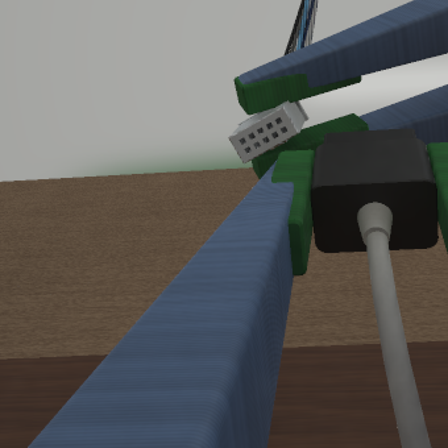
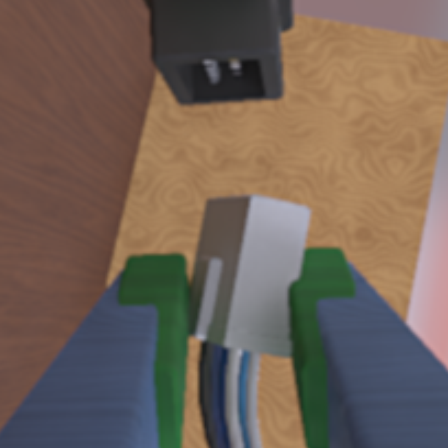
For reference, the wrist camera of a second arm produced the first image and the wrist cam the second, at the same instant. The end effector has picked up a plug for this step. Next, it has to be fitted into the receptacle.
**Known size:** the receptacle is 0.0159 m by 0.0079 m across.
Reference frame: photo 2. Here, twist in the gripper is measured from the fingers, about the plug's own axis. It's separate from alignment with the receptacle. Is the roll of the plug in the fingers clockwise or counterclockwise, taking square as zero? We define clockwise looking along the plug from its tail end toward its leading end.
clockwise
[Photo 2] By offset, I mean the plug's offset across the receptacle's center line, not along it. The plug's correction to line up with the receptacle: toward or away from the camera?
Toward
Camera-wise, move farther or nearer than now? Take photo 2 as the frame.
Nearer
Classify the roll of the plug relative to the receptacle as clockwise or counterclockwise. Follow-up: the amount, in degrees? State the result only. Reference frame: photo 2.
clockwise, 26.0°
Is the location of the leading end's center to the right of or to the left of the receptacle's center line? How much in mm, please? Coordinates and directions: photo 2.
right, 2.9 mm
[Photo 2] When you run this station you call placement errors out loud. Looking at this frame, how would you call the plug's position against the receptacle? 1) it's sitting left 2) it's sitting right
2
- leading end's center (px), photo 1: [263, 135]
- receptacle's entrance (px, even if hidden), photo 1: [370, 153]
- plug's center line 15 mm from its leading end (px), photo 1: [272, 122]
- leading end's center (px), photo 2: [256, 202]
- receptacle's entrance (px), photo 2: [223, 82]
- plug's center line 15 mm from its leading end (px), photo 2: [233, 324]
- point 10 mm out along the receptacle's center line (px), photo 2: [228, 181]
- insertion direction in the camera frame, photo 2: [-0.03, -0.98, 0.21]
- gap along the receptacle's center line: 9.1 mm
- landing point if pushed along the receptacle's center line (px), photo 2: [252, 129]
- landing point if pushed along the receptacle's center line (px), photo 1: [257, 154]
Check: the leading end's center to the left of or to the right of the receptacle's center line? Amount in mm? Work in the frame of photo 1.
left, 24.9 mm
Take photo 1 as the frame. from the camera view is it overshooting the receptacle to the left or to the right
to the left
